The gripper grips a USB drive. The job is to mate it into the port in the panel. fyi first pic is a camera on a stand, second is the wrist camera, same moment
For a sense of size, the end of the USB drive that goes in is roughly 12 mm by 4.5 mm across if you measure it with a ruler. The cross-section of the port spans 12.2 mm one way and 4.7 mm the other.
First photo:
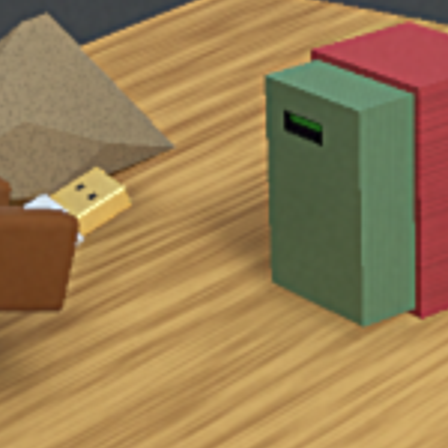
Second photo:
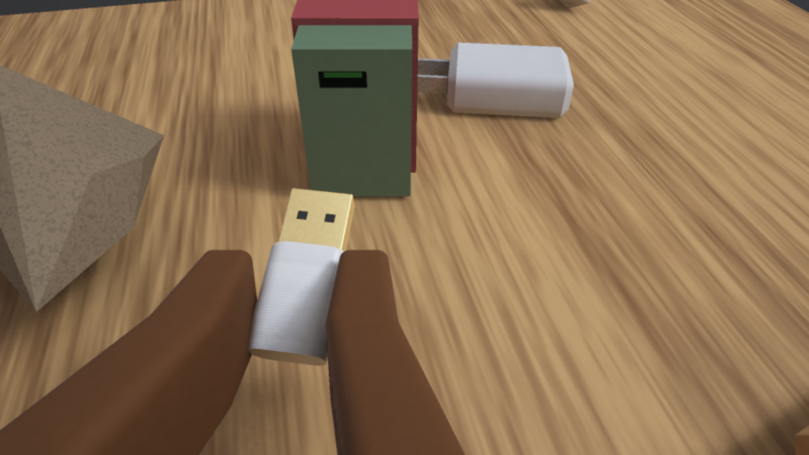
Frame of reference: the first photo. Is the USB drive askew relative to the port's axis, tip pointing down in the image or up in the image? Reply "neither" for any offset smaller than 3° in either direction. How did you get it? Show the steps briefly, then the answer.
Tip at [114, 185]
10 mm back along its center line: [71, 212]
If it were straight, that would be at [71, 198]
The difference has a component of 13.5 px down in the image
At about 5.24 px/mm, that's 13.5 / 5.24 = 2.6 mm
Its tail end leans asin(2.6 / 10) = 15° that way, so its tip points up in the image
So: Up

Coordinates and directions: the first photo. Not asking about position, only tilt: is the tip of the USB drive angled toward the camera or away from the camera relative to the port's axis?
Toward
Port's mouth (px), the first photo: [302, 127]
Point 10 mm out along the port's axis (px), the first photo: [263, 139]
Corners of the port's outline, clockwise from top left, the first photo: [283, 109], [322, 124], [322, 146], [284, 130]
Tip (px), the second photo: [323, 196]
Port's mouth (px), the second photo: [342, 79]
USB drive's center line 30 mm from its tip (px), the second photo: [289, 346]
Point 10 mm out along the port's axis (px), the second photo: [339, 100]
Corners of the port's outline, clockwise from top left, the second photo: [317, 71], [366, 71], [367, 88], [319, 88]
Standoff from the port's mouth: 46.3 mm
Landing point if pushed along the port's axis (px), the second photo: [342, 79]
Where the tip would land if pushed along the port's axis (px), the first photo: [302, 127]

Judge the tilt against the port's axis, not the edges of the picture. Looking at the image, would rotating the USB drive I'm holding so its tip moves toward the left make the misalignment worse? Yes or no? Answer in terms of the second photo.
No

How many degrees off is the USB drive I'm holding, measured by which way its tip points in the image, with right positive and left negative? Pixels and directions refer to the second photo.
3°
